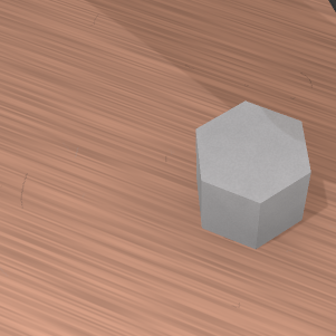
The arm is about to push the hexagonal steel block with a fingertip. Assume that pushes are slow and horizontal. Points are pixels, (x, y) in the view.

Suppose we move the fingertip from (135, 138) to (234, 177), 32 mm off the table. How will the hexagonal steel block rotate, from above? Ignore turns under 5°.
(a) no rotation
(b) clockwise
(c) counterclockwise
c
